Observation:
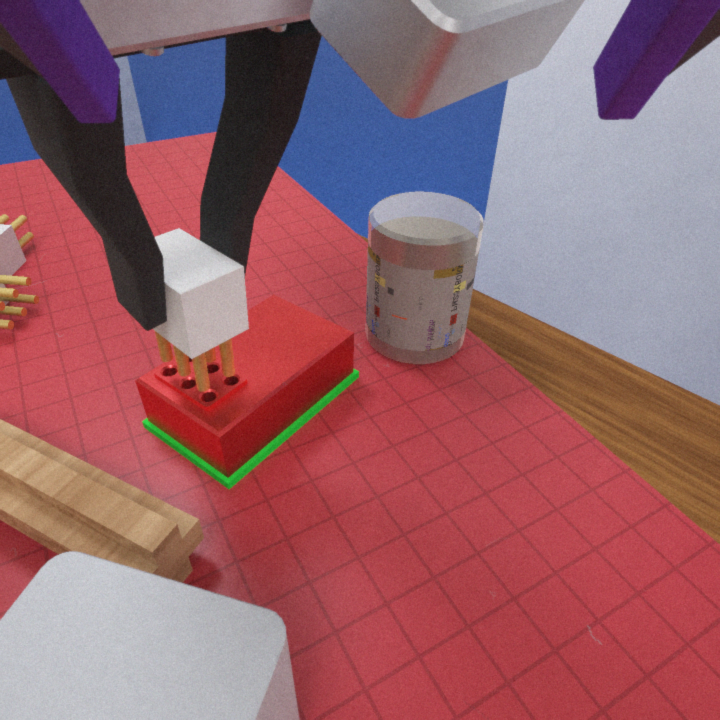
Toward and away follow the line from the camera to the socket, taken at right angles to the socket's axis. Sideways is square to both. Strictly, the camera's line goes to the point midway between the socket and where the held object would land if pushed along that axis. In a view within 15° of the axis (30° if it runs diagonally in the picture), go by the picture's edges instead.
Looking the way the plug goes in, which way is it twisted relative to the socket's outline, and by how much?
Clockwise, 5°
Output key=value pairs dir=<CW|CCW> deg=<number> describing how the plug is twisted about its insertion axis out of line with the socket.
dir=CW deg=5
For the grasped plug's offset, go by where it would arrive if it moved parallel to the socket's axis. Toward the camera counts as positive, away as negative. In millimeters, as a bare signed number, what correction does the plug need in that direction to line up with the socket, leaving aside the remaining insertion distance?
-4
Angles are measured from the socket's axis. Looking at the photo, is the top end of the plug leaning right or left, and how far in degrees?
Right, 2°
